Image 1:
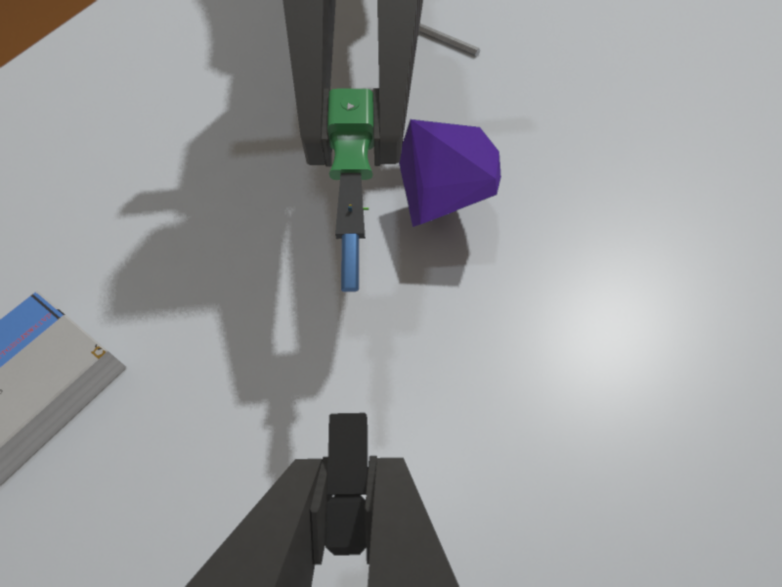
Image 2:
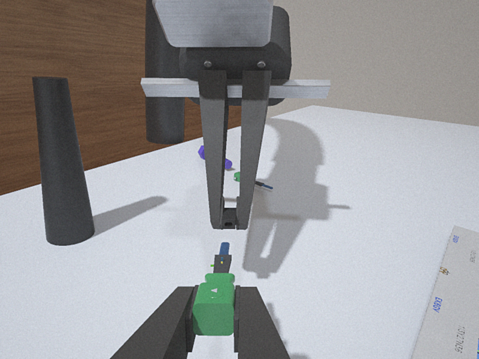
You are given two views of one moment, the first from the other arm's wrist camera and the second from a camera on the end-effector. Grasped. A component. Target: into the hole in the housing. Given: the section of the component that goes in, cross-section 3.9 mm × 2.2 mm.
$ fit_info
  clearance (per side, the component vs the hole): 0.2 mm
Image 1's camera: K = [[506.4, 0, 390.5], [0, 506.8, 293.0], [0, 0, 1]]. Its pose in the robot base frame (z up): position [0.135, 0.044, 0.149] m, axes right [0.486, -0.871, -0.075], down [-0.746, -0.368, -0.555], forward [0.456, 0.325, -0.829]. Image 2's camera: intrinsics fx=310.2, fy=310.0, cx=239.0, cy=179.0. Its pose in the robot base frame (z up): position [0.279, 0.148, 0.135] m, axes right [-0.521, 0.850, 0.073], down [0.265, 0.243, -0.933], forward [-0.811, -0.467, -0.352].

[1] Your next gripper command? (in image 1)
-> It's lined up and straight, so push it straight in.
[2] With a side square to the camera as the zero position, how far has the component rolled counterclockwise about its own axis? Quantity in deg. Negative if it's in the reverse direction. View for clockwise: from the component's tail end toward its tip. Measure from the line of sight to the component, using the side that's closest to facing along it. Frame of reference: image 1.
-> -3.9
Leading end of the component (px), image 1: (349, 290)
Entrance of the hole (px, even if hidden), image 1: (348, 415)
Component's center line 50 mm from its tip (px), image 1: (351, 110)
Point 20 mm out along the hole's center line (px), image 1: (349, 318)
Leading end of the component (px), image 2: (225, 244)
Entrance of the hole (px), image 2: (228, 224)
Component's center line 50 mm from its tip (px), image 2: (214, 314)
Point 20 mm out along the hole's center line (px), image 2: (226, 238)
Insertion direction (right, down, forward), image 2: [0.02, -0.18, 0.98]
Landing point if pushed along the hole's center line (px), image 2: (228, 224)
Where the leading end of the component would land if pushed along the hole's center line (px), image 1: (348, 415)
